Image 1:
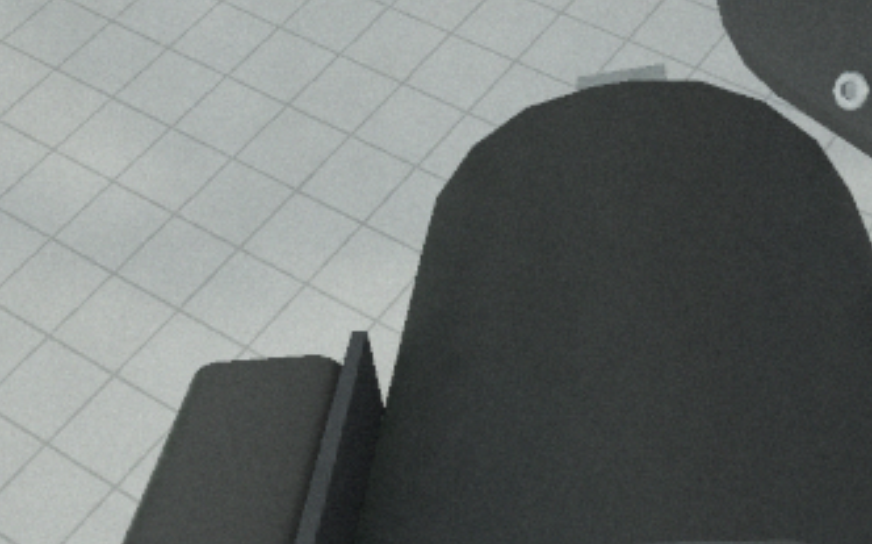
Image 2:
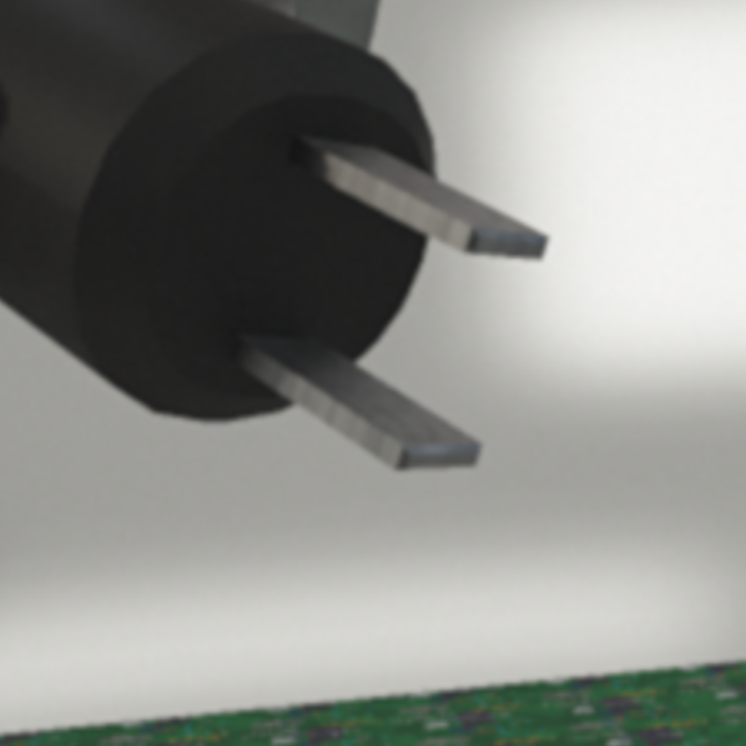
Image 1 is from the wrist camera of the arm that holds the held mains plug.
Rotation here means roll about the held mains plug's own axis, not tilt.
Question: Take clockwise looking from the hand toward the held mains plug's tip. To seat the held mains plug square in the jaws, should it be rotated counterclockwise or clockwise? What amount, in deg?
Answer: Clockwise, 5°
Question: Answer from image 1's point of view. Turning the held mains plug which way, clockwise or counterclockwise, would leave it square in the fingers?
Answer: Clockwise
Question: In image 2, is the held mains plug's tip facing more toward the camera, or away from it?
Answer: Toward
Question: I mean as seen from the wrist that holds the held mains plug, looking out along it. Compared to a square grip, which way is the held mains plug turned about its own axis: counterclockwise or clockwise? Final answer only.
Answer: Counterclockwise
